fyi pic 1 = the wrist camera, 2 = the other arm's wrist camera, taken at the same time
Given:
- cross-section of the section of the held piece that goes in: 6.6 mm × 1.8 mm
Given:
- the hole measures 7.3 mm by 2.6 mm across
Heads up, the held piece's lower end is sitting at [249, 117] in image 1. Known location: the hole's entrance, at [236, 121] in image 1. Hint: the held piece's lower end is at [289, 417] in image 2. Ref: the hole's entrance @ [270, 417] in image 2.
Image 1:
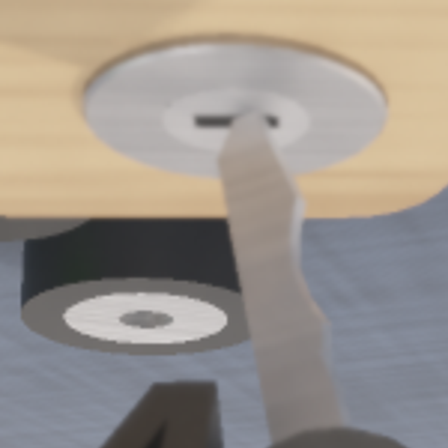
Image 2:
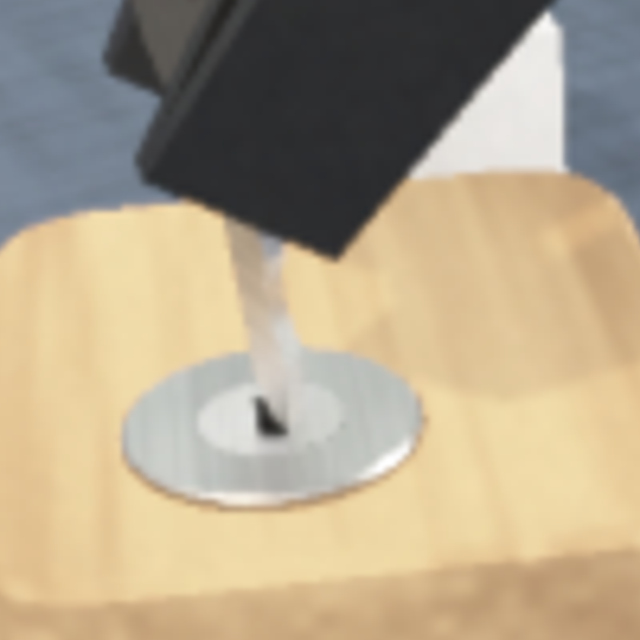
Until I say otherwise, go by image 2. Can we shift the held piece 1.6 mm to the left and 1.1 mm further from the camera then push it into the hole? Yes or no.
No. Swing the held piece's tail end 5° to the right and 11° further from the camera, pivoting on its tip. Twist it 27° clockwise, as seen from its tail end. Then make that move, and slide it straight in.
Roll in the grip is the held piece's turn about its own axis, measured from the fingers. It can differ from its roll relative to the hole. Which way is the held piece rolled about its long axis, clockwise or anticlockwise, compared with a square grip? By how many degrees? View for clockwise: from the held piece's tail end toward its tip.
21° anticlockwise
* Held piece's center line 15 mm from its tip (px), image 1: [282, 285]
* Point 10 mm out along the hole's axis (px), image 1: [236, 229]
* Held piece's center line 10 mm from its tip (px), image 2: [272, 326]
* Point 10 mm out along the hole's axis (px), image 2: [260, 313]
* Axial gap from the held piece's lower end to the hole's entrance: 0.4 mm
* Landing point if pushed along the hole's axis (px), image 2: [290, 421]
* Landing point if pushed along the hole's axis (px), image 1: [249, 113]
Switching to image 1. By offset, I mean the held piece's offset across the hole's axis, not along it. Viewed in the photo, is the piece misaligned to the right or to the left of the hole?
Right
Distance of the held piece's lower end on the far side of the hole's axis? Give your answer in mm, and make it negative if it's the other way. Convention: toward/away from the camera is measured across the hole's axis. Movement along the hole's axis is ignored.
-1.6
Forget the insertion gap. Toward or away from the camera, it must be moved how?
Away from the camera
